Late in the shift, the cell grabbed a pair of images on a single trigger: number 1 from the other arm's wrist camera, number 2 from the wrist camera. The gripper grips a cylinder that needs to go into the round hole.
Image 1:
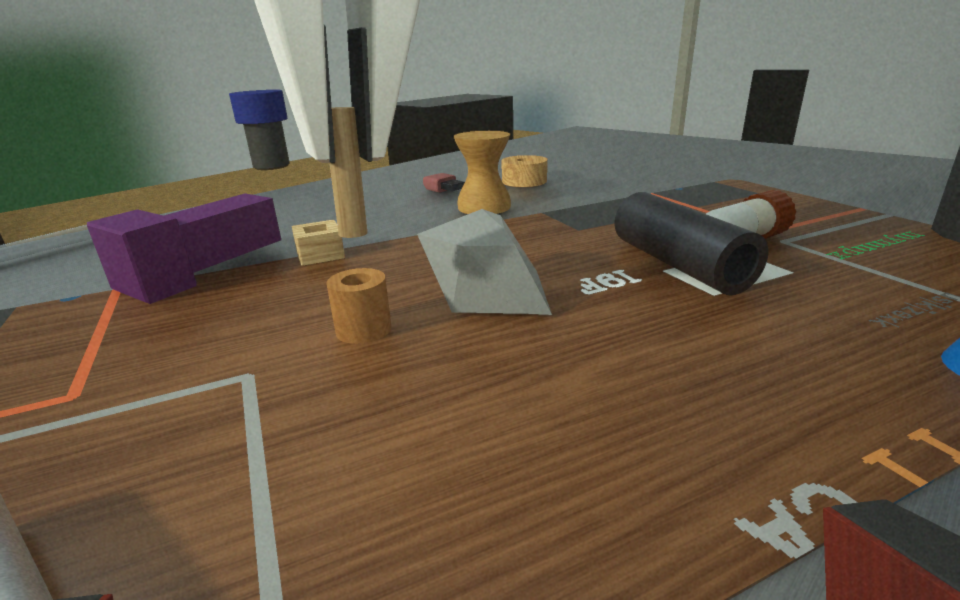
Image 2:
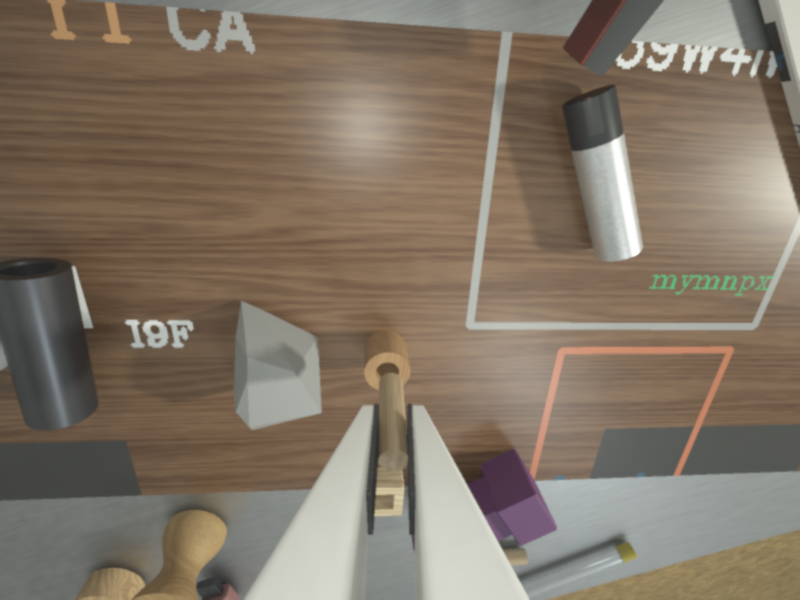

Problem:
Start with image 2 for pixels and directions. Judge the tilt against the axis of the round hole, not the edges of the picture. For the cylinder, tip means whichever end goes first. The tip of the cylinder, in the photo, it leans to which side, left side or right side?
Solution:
right

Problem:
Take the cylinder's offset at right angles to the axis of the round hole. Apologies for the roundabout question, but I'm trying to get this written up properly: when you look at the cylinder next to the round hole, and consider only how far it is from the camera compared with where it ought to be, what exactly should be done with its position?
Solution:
Move it farther from the camera

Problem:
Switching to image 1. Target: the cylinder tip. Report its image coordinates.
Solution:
(353, 233)

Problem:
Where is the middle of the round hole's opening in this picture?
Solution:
(356, 279)

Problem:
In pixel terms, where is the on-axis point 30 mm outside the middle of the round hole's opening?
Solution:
(342, 193)

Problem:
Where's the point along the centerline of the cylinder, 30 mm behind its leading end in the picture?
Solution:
(341, 135)

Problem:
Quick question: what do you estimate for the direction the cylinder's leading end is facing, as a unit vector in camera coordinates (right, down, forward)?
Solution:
[0.02, 0.92, 0.39]

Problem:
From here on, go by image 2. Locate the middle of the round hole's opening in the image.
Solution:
(387, 372)

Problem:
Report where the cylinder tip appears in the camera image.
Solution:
(390, 382)

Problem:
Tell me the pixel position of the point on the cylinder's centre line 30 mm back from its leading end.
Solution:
(392, 441)

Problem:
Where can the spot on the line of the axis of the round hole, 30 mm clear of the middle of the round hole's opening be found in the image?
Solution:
(391, 418)

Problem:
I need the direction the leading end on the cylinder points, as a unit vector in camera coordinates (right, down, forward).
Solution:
[-0.04, -0.43, 0.90]

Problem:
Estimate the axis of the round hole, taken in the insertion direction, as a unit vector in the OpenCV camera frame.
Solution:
[-0.08, -0.40, 0.91]

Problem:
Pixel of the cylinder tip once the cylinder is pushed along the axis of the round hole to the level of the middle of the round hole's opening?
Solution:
(388, 356)

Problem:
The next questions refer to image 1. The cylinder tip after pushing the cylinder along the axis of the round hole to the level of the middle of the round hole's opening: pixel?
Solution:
(361, 287)

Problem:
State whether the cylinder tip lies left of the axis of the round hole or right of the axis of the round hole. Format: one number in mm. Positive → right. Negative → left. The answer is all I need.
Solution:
1

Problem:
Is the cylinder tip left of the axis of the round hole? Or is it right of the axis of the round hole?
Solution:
Right

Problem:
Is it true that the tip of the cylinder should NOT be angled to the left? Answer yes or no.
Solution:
yes

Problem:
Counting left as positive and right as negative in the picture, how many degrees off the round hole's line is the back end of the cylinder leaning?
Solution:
-2°
